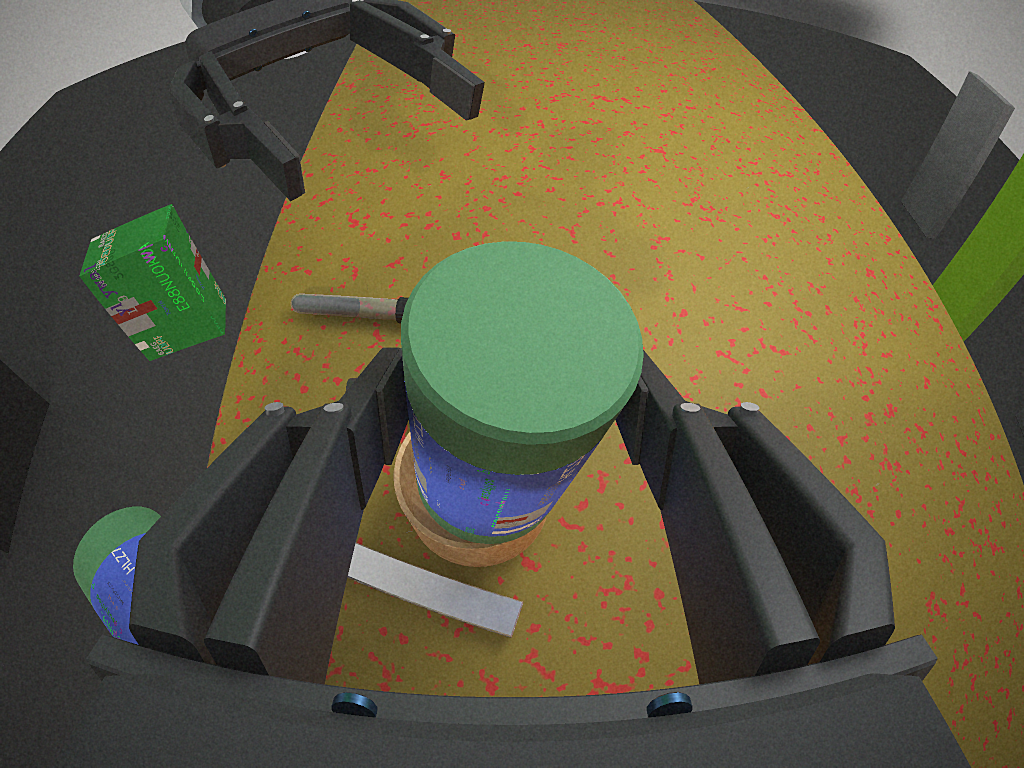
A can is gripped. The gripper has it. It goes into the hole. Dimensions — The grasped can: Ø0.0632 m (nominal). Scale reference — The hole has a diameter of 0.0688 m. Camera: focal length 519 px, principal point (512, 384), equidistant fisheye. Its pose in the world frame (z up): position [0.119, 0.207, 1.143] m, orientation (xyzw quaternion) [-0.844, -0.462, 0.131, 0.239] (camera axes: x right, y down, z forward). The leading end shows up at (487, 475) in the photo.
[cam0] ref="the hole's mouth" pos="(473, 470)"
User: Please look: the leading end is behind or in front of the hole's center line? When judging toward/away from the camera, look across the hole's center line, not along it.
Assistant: In front

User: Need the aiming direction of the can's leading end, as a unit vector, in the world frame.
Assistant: [-0.10, -0.09, -0.99]

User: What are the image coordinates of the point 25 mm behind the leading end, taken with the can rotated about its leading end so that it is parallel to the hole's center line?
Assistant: (485, 452)

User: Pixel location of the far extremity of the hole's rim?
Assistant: (464, 406)

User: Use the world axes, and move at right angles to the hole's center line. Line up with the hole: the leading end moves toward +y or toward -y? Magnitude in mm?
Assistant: -y, 3.4 mm

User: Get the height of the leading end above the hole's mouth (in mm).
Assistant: 6.0 mm

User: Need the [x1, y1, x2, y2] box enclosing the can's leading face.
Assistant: [421, 415, 553, 540]

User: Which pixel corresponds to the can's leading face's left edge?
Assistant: (421, 481)

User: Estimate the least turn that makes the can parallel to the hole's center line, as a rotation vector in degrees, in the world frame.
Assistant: [5, -6, 0]

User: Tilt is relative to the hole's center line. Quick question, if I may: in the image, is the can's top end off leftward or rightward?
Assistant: It is off 6.9° rightward.

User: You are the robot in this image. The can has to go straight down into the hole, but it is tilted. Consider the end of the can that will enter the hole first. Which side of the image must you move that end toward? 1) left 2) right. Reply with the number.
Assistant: 2

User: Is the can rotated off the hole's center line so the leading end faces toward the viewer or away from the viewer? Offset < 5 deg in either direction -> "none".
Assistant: none

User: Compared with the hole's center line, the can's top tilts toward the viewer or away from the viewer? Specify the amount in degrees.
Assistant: Toward, 3.2 deg

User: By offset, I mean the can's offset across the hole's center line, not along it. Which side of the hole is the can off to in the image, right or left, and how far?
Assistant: Right, 6.2 mm

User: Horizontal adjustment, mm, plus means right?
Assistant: -6.2 mm

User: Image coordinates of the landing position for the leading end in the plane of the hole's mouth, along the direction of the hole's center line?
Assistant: (488, 480)

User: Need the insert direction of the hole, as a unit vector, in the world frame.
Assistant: [0.00, 0.00, -1.00]

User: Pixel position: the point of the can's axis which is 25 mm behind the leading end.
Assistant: (493, 454)
